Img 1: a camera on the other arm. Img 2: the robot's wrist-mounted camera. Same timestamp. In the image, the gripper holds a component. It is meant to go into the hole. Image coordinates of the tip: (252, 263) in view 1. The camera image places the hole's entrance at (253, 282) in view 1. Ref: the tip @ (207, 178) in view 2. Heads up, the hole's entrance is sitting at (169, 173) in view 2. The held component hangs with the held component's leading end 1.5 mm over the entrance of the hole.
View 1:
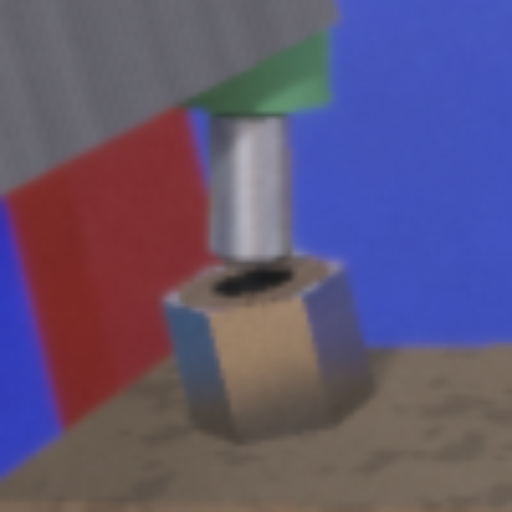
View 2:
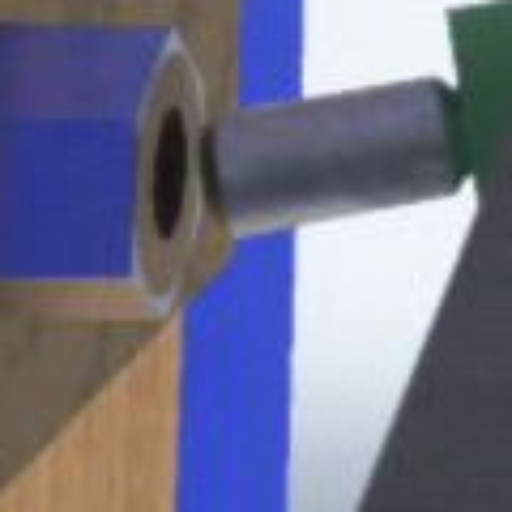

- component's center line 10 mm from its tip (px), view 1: (248, 116)
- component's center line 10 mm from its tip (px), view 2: (441, 135)
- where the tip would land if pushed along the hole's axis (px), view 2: (172, 178)
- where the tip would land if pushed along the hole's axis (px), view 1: (257, 283)

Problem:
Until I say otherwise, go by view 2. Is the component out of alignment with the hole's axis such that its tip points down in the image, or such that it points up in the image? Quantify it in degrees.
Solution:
12 deg down

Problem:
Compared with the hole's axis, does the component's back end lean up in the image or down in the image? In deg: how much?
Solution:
12 deg up

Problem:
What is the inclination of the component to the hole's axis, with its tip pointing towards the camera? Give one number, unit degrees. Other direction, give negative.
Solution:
+5

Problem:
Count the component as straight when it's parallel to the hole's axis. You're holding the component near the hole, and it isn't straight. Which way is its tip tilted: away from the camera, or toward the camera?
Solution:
toward
